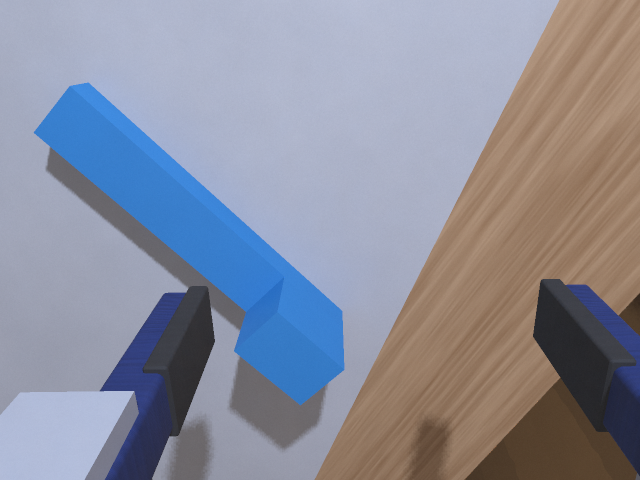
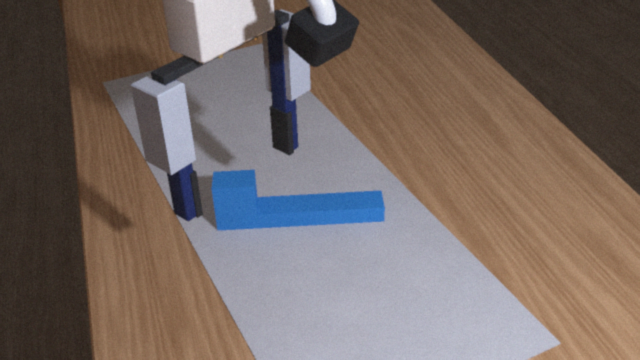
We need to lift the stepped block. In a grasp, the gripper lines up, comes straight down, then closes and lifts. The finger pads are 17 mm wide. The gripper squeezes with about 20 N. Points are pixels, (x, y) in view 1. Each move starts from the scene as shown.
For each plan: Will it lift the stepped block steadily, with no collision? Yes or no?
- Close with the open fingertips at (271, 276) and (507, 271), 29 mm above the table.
No
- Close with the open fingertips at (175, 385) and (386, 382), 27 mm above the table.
No
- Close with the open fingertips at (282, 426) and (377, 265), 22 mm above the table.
Yes
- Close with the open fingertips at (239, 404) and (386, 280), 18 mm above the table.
Yes
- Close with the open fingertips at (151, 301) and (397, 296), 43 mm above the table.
No
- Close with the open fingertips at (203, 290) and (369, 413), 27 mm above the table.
Yes
